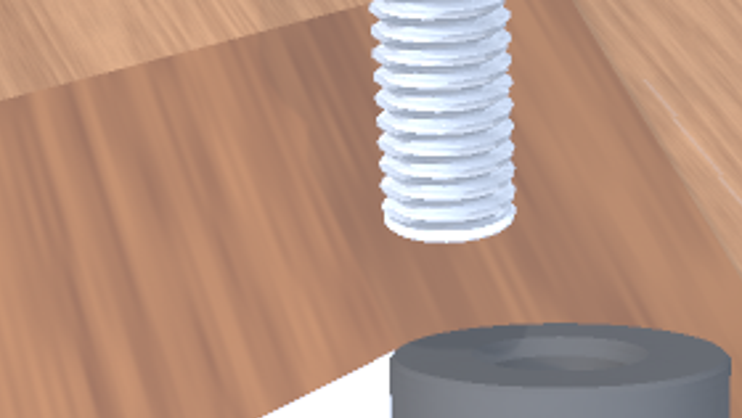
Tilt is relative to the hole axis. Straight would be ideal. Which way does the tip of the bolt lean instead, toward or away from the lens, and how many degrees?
Away from the lens, 13°

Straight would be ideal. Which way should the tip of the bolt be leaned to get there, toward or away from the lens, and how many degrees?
Toward the lens, 13°

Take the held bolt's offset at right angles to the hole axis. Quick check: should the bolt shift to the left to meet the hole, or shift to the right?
It should shift to the right.

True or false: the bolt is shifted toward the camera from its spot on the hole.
True

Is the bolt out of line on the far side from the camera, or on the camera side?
On the camera side, 2.7 mm.
